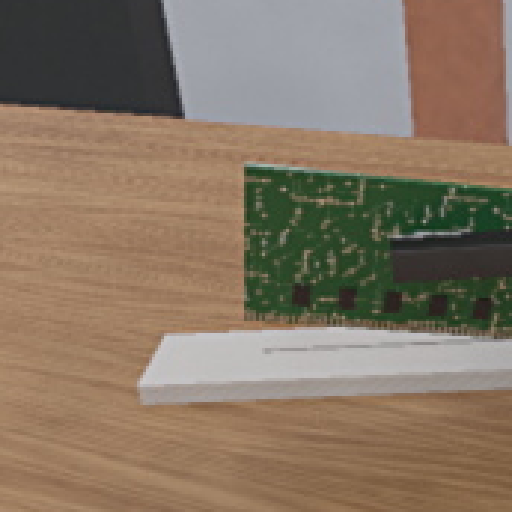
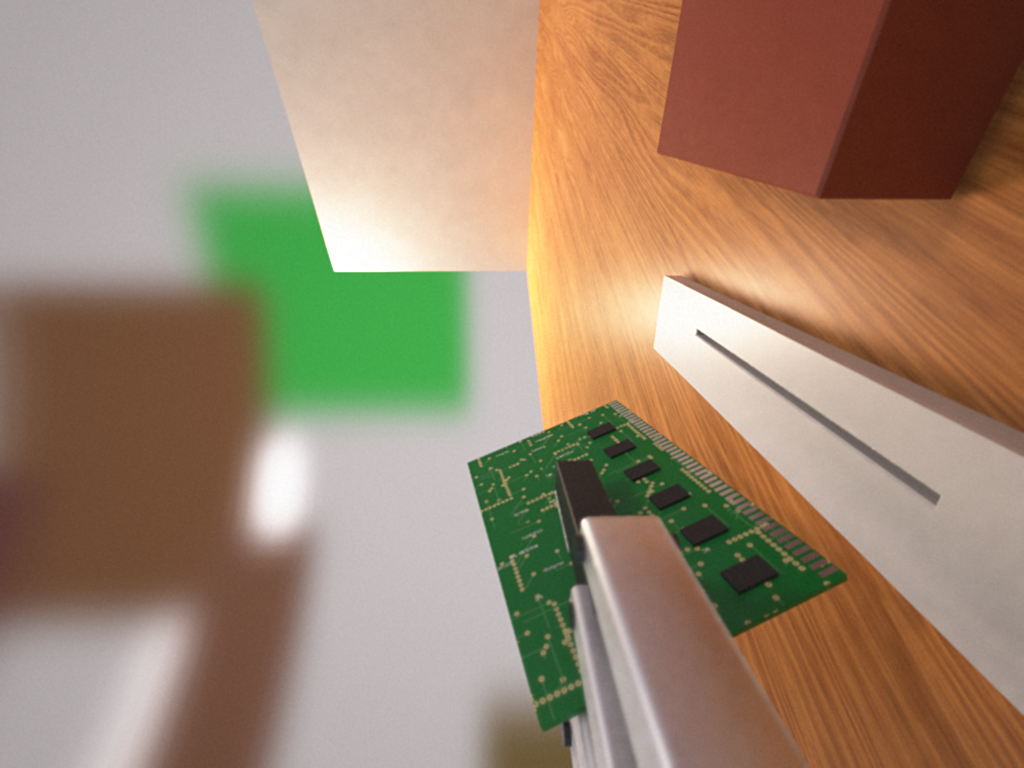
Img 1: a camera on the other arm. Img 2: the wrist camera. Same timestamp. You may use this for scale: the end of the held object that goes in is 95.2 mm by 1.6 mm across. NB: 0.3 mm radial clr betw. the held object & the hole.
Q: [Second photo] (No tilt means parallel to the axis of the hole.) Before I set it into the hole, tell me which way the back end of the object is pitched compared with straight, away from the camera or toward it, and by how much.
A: Toward the camera by 2.1°
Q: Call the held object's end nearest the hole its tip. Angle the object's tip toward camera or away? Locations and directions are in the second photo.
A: toward
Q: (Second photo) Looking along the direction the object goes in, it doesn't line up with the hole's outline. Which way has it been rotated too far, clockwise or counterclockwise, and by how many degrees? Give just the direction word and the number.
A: counterclockwise 4.0
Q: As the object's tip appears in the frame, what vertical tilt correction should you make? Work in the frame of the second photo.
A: Tip tilted down
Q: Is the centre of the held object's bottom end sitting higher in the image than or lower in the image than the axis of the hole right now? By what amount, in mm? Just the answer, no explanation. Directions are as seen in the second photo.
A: Lower, 20 mm
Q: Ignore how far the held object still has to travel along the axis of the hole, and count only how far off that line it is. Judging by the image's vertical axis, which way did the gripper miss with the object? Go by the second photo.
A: Down
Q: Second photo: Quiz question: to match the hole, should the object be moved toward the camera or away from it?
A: Toward it
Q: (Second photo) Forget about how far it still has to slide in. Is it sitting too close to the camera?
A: No
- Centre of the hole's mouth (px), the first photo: (401, 343)
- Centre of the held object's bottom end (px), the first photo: (395, 330)
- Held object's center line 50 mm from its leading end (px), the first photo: (415, 213)
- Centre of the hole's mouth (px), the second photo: (771, 385)
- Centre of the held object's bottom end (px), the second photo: (691, 458)
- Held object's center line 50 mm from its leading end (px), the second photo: (531, 529)
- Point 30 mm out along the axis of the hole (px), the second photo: (661, 386)
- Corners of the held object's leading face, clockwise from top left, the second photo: (619, 402), (835, 565), (836, 571), (620, 405)
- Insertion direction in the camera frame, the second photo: [1.00, -0.01, 0.03]
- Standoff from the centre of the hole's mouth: 18 mm
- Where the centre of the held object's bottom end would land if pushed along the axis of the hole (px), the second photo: (754, 457)
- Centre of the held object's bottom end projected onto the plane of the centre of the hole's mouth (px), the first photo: (400, 378)
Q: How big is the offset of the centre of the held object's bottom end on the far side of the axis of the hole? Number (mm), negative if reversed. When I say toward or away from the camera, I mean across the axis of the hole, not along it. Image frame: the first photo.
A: -22
